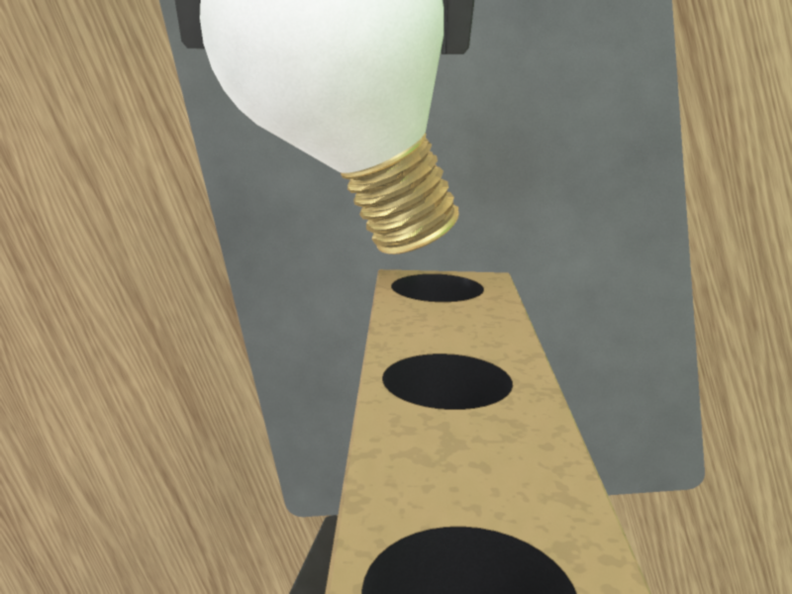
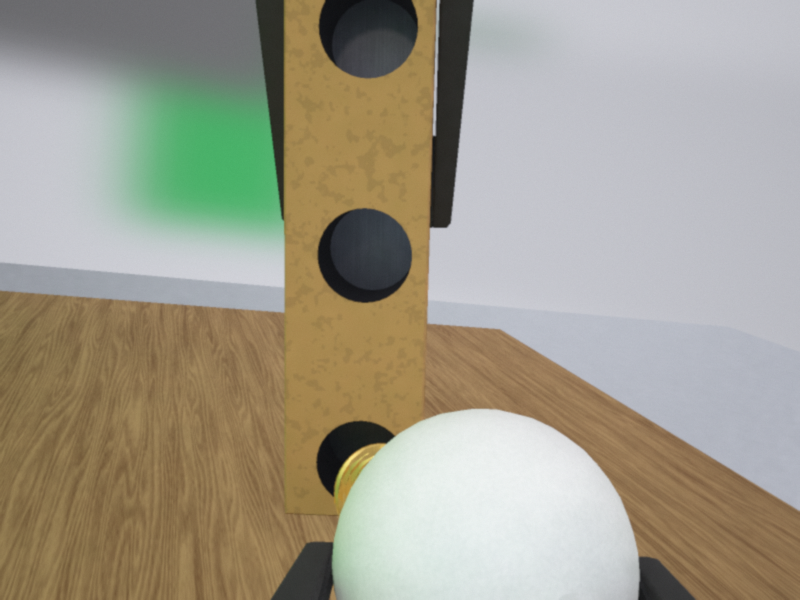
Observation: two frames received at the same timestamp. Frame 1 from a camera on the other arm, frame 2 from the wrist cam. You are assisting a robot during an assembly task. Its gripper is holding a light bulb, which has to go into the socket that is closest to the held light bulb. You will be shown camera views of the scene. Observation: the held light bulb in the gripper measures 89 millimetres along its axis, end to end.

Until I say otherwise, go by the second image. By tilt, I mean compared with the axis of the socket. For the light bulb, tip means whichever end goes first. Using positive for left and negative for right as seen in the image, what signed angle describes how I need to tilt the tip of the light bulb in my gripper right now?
-22°
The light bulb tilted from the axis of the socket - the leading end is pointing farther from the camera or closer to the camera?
farther
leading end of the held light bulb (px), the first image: (418, 230)
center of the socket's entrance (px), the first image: (437, 287)
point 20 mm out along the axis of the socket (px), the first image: (440, 219)
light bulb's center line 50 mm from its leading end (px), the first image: (341, 62)
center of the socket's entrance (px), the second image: (361, 464)
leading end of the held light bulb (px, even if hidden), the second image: (377, 488)
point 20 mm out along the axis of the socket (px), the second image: (353, 492)
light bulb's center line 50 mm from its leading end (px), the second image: (459, 544)
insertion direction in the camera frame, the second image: [0.05, -0.16, 0.99]
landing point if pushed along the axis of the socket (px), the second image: (381, 465)
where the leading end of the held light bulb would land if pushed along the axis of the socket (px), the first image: (416, 286)
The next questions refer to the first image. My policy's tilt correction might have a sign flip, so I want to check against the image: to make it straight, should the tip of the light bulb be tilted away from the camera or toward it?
The tip should be tilted toward the camera.
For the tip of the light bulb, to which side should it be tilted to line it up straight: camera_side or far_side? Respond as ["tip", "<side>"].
["tip", "camera_side"]
